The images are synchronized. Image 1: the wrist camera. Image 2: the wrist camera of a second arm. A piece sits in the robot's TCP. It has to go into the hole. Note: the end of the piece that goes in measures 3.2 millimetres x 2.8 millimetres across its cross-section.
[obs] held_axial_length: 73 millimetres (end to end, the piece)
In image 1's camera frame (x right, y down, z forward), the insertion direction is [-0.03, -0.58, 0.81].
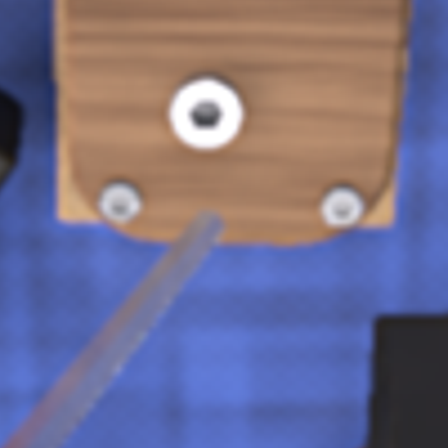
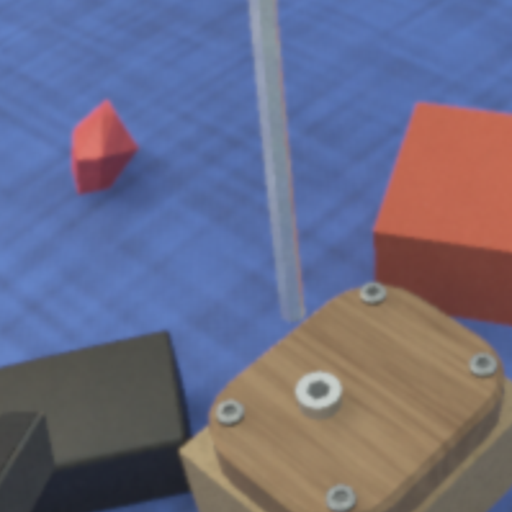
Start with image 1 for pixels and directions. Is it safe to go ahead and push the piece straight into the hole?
No. Swing the piece's back end 11.6° right and 12.9° to the far side, pivoting on its tip. Shift the piece 2.9 mm to the near side. Then slide it straight in.

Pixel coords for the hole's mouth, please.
[206, 114]

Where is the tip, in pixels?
[209, 225]

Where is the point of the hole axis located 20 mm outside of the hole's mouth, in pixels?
[211, 202]

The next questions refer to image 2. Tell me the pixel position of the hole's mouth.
[318, 389]

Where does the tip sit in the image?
[293, 317]

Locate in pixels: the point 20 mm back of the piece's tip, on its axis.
[279, 179]

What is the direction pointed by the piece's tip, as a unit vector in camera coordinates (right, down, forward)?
[0.03, 0.79, 0.62]

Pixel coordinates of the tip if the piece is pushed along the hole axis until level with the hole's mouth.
[304, 401]

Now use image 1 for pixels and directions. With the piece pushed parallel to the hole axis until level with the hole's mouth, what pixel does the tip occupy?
[205, 142]
